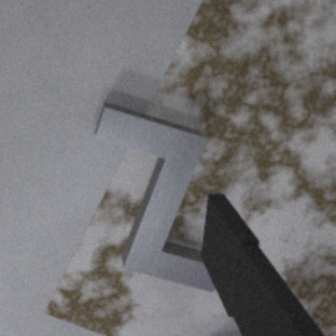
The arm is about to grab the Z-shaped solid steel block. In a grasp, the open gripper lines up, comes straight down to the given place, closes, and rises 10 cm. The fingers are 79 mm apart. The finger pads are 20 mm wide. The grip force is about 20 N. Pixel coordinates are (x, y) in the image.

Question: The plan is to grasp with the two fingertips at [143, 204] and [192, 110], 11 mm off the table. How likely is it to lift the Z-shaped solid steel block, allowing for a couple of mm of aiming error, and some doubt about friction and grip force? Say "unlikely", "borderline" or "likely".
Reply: unlikely
